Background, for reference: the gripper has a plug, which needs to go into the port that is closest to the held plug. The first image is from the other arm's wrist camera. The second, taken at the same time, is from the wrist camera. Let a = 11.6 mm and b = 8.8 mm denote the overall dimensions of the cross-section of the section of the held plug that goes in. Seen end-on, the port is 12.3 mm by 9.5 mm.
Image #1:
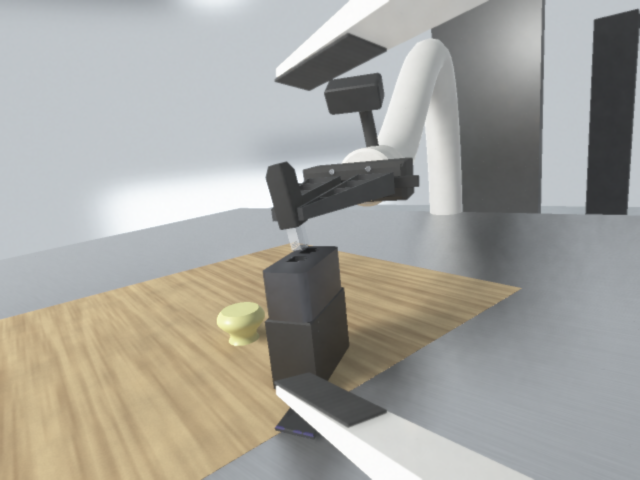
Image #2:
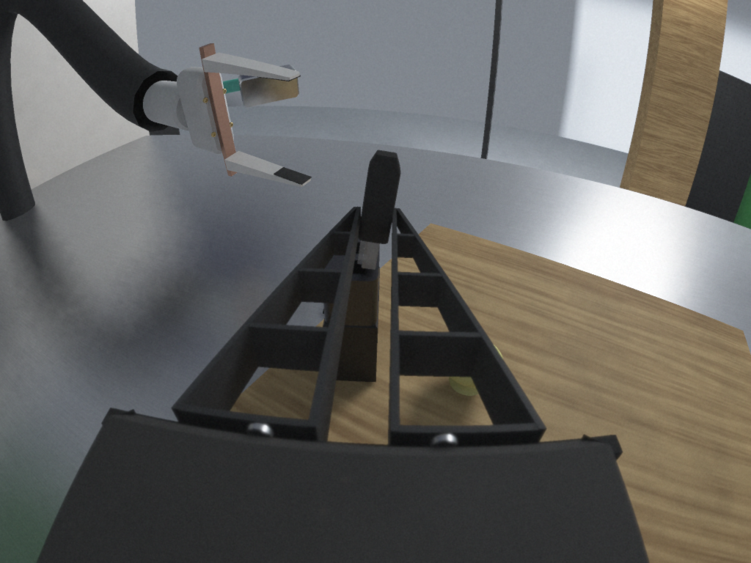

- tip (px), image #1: (300, 247)
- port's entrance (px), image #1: (308, 250)
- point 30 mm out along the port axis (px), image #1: (303, 203)
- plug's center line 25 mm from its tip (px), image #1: (290, 209)
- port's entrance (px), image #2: (358, 266)
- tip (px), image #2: (368, 263)
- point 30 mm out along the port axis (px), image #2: (358, 210)
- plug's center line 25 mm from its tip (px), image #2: (376, 215)
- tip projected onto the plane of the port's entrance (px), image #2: (368, 267)
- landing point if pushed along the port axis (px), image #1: (300, 250)
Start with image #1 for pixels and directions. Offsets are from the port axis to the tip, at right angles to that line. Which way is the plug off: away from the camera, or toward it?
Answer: away
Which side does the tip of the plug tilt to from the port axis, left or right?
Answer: right
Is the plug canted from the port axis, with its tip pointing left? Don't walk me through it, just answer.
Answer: no
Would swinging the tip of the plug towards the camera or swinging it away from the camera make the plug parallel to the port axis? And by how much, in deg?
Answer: 1° towards
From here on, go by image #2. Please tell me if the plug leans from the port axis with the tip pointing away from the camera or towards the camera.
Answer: towards
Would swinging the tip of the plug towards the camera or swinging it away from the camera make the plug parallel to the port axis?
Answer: away
